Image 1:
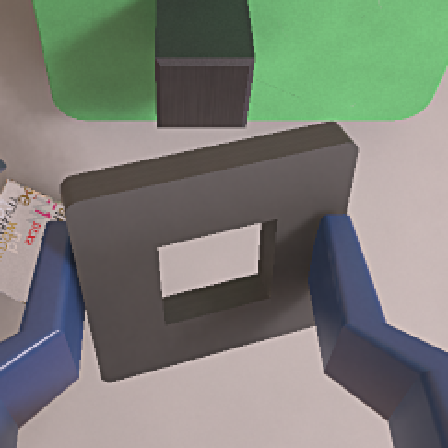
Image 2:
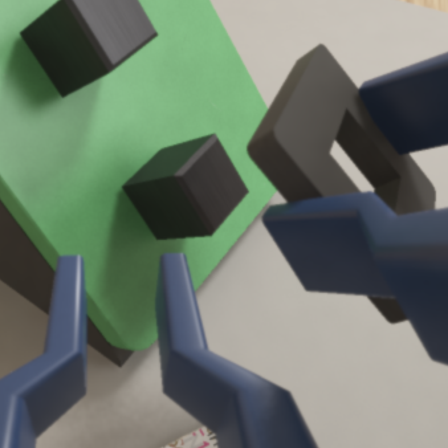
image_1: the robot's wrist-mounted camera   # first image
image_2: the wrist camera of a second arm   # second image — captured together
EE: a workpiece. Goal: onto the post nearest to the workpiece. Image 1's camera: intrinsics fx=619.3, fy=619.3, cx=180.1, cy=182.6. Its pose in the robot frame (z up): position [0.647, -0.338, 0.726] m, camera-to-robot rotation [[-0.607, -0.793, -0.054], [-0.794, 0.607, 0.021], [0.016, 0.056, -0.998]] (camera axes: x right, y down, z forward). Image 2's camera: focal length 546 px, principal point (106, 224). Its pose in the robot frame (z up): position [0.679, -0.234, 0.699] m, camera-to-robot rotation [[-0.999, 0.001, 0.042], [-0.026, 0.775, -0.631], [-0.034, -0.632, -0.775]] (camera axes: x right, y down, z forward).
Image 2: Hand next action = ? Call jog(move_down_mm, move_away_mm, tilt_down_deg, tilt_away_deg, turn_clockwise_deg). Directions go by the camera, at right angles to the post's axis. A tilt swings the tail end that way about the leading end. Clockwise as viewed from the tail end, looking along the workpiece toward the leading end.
jog(-4.5, -2.1, 18, -8, 1)
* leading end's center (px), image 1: (207, 249)
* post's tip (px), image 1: (203, 98)
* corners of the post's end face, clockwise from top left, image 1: (160, 66), (249, 66), (241, 127), (161, 127)
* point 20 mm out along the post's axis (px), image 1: (206, 161)
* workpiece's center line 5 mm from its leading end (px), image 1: (214, 266)
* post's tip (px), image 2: (216, 183)
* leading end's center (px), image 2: (340, 179)
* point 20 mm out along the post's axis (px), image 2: (268, 174)
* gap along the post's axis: 39.9 mm
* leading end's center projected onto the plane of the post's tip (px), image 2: (223, 197)
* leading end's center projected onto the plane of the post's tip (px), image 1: (200, 113)
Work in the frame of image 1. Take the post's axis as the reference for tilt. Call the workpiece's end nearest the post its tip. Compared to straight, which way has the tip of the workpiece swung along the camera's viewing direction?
Away from the camera
